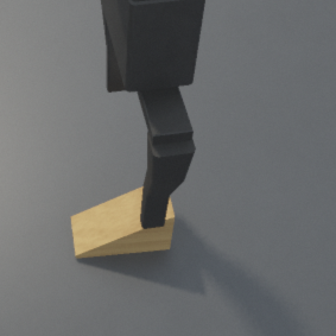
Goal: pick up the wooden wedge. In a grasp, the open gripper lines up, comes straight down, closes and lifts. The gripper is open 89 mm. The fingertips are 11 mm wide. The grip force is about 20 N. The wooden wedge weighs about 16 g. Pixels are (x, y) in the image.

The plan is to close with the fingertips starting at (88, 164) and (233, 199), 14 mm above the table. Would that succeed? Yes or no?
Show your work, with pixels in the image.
Way in: clear.
Between the pads: nothing. They close 5 mm to the side of it.
Answer: No
